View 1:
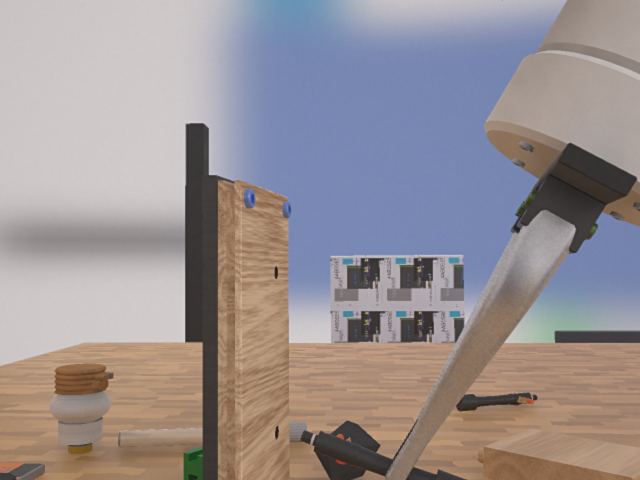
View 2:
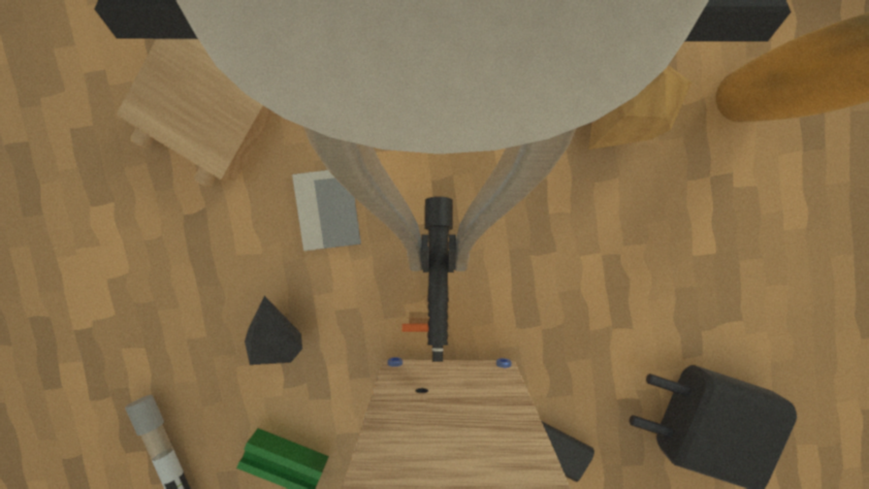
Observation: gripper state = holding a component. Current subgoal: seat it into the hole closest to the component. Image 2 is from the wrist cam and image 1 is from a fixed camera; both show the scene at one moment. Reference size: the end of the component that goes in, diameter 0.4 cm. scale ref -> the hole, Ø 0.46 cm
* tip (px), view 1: [302, 435]
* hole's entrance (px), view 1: [276, 432]
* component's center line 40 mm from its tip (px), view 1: [410, 475]
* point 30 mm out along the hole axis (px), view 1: [357, 436]
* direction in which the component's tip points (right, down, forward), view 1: [-0.93, -0.28, 0.22]
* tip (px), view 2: [437, 361]
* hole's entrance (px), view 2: [421, 390]
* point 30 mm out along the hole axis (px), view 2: [422, 309]
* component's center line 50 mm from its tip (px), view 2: [438, 224]
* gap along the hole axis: 11.2 mm
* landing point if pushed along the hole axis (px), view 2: [437, 391]
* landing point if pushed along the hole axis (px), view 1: [272, 433]

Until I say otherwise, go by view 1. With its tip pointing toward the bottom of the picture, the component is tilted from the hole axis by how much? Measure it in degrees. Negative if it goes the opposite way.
-17

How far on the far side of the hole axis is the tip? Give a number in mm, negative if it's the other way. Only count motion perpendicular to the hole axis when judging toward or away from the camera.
-5.6

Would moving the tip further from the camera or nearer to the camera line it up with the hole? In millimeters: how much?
further, 5.6 mm
